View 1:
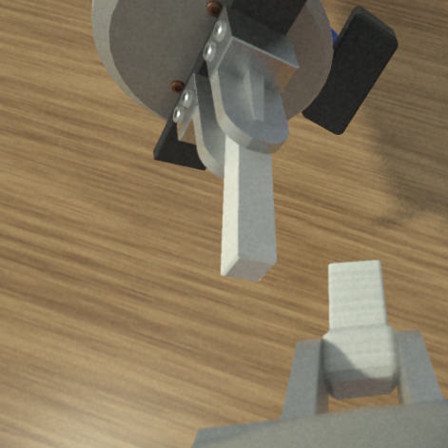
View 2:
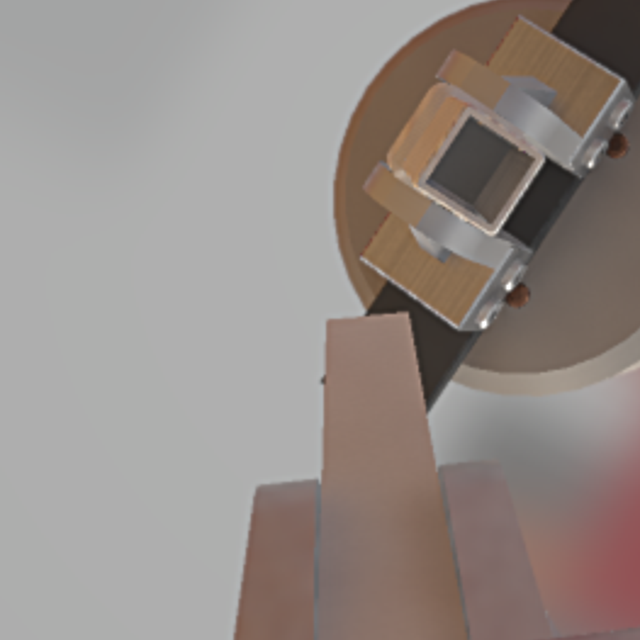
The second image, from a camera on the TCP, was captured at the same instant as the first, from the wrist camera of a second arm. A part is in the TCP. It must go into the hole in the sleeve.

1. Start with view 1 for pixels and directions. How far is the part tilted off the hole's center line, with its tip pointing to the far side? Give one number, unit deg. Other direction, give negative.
1
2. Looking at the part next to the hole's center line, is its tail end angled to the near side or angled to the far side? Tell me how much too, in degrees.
Near side, 1°
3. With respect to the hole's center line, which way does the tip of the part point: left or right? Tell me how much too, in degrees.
Right, 6°
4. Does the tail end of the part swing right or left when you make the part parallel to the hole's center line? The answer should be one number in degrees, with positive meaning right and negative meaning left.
6
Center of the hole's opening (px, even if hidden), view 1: [355, 274]
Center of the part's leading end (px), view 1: [248, 270]
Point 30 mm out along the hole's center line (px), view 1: [350, 190]
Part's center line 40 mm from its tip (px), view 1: [248, 160]
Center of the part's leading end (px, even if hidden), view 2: [370, 351]
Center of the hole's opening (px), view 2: [480, 170]
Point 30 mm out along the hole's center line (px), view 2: [528, 208]
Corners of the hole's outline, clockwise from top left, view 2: [469, 114], [535, 158], [491, 225], [424, 182]
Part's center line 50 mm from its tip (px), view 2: [388, 594]
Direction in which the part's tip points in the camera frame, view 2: [-0.15, -0.26, 0.95]
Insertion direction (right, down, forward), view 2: [-0.18, -0.16, 0.97]
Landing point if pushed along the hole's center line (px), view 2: [368, 343]
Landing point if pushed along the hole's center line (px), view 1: [247, 282]
